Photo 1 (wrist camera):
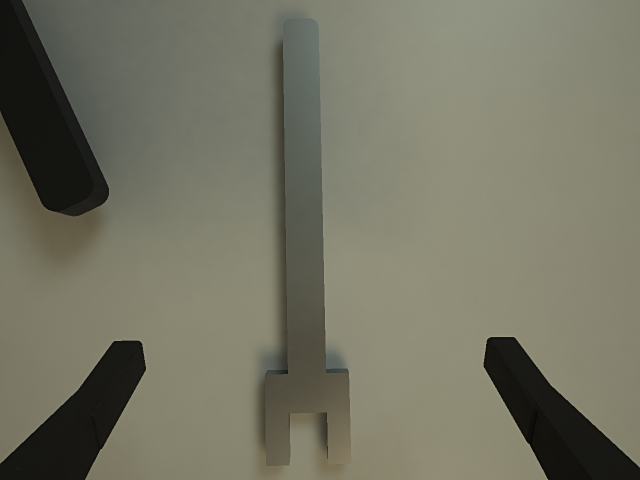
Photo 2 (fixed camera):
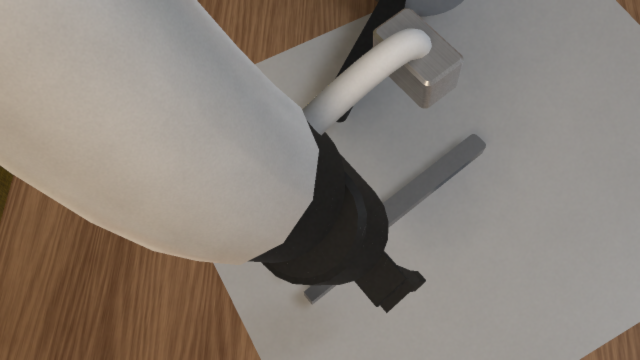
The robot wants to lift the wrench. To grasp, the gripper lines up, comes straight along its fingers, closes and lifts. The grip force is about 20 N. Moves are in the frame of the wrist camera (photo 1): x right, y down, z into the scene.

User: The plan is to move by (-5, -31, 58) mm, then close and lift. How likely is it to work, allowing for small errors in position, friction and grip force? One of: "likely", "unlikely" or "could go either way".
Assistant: likely
